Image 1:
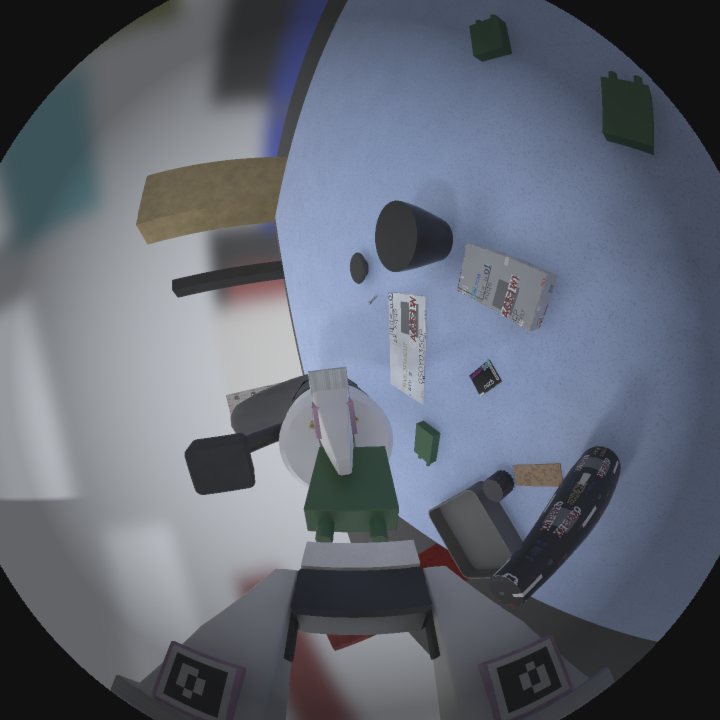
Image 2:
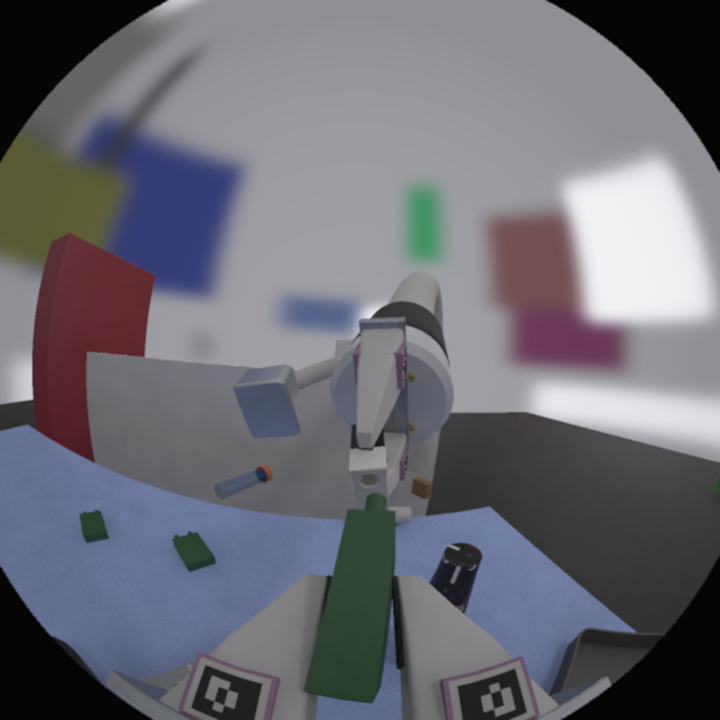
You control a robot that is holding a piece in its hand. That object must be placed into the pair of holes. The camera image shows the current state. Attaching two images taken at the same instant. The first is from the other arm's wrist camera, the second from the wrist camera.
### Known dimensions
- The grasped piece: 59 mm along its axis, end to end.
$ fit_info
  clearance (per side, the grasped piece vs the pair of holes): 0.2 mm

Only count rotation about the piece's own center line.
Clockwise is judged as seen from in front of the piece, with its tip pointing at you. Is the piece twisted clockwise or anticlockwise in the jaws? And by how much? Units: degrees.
Clockwise, 6°
